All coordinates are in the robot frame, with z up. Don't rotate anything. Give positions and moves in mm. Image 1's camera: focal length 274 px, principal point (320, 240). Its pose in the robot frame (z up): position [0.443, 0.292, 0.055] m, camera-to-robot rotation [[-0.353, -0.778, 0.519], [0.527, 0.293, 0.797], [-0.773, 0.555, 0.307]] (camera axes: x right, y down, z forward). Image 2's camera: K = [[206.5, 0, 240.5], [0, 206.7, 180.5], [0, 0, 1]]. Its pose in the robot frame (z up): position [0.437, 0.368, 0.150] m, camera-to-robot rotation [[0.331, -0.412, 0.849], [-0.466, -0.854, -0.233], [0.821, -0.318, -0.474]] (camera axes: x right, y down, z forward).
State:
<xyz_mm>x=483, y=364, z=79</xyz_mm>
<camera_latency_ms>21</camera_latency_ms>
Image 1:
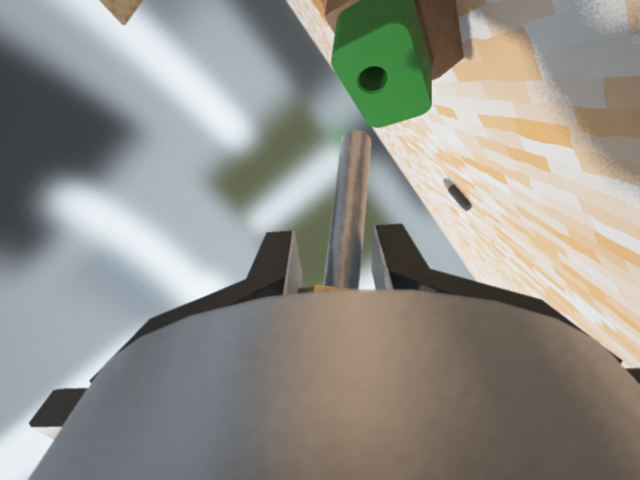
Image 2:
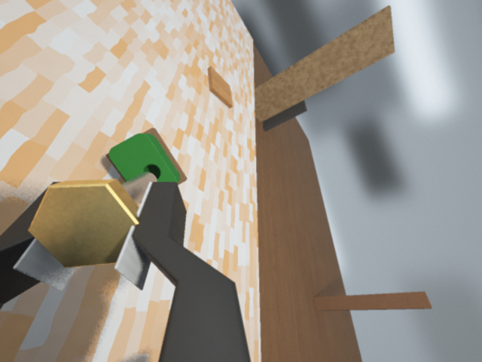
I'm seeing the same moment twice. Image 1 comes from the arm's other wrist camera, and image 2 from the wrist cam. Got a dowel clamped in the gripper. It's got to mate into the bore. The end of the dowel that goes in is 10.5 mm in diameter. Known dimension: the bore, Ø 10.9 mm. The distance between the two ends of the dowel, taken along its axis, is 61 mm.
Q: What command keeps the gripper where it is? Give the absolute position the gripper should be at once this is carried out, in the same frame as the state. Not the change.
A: x=483, y=364, z=79
